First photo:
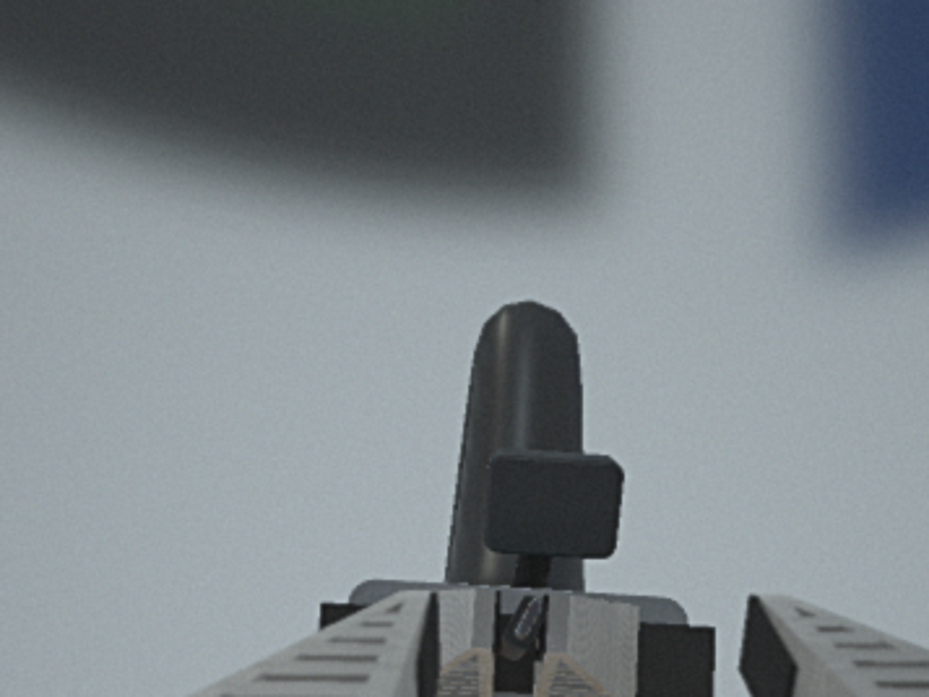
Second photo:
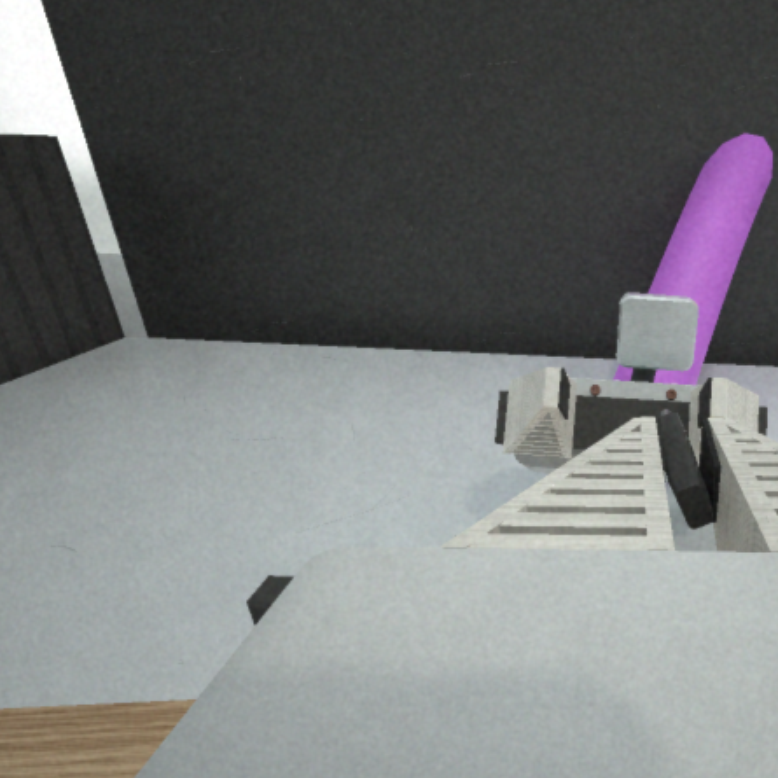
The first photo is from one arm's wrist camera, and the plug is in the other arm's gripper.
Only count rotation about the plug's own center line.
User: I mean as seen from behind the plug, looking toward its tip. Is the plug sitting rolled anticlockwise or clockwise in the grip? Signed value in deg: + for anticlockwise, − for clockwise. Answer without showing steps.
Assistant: 24
